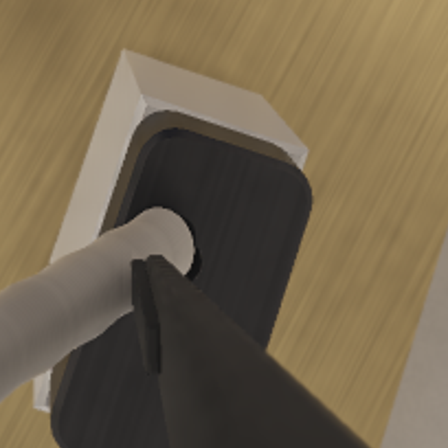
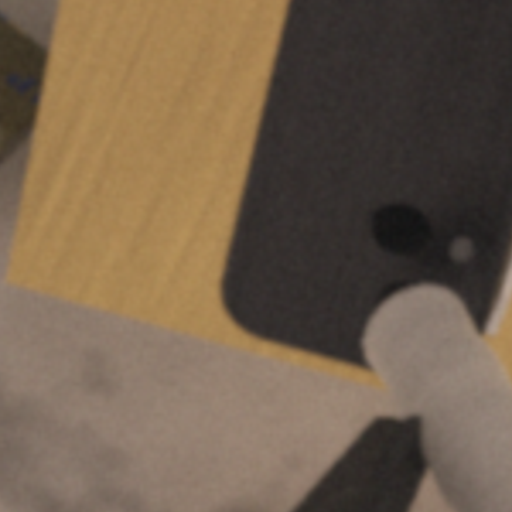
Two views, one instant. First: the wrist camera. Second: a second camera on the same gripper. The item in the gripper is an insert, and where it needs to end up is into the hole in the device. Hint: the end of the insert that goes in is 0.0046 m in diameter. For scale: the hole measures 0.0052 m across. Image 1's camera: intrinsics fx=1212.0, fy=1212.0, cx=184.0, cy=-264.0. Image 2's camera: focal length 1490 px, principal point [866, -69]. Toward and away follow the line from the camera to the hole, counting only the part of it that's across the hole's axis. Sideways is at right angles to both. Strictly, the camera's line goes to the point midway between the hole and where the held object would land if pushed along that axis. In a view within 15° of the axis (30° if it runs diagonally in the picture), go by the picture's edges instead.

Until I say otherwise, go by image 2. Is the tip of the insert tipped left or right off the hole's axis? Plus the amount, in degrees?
Left, 28°

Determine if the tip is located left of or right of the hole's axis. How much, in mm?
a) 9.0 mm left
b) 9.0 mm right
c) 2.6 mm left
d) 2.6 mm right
d

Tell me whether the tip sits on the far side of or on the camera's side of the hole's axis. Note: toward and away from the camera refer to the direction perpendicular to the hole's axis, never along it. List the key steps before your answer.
Image 2: tip at [395, 298], hole at [400, 230]
Image 1: tip at [182, 231], hole at [180, 262]
Let g be the gap along the axis, d the offset away from image 2's camera, and s the offset to the right in image 2
s ≈ 2.6 mm
In image 2 it looks 5.1 mm out along the axis: 0.54 g + 0.84 d - 0.01 s = 5.1
In image 1 it looks -3.2 mm out along the axis: 0.34 g - 0.6 d - 0.73 s = -3.2
Solving: g = 3.3 mm, d = 4.0 mm
=> Far side
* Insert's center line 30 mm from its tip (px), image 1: [53, 312]
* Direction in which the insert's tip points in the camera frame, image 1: [0.43, 0.10, 0.90]
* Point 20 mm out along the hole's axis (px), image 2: [320, 362]
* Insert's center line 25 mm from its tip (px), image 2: [494, 460]
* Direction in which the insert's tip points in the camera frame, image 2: [-0.54, -0.27, 0.80]
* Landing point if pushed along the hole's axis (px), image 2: [407, 279]
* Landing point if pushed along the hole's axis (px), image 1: [179, 223]
